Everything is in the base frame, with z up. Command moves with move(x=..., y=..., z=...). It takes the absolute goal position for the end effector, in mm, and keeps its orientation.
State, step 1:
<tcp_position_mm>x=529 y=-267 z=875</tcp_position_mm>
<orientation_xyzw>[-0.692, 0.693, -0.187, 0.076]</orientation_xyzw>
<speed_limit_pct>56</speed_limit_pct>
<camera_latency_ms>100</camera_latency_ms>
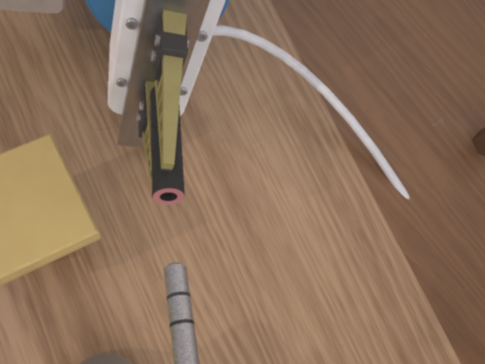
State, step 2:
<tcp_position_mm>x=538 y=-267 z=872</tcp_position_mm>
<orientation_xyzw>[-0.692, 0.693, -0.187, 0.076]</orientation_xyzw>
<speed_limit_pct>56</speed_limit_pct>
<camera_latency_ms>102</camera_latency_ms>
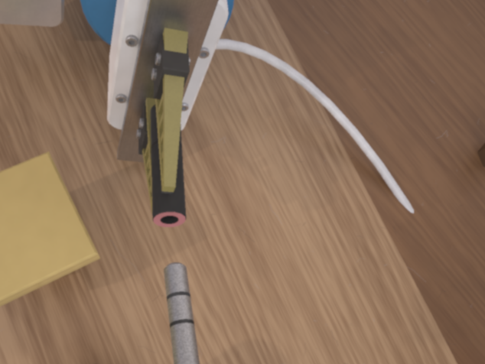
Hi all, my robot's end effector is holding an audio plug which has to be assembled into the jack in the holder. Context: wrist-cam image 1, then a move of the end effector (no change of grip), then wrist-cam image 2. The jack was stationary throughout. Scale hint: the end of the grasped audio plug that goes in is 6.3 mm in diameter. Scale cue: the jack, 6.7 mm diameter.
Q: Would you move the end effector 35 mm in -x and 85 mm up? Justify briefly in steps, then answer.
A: Now at x=538 y=-267 z=872
Move by x=-35 y=0 z=85
x: 538 - 35 = 503
y: -267 + 0 = -267
z: 872 + 85 = 957
=> move(x=503, y=-267, z=957)
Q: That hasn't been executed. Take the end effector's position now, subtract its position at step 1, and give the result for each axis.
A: x=9 y=0 z=-3
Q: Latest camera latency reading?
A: 102 ms
